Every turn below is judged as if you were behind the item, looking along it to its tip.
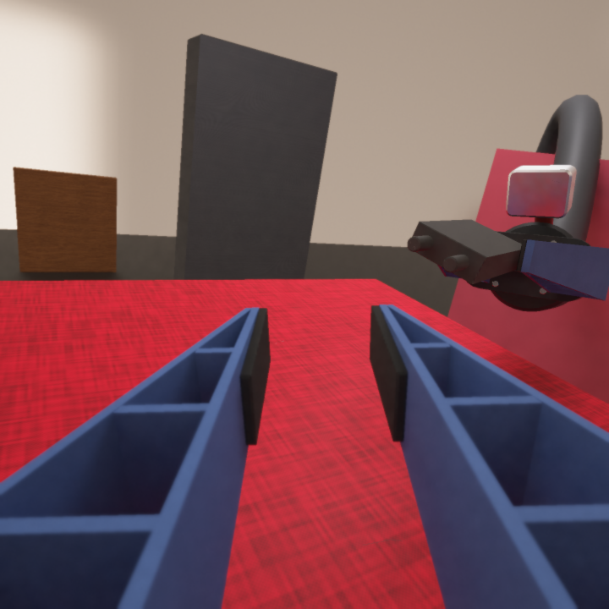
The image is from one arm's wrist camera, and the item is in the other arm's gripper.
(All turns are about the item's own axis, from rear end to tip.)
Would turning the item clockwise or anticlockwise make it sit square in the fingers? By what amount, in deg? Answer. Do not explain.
20° clockwise
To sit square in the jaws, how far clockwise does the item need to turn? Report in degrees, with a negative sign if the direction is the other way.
20
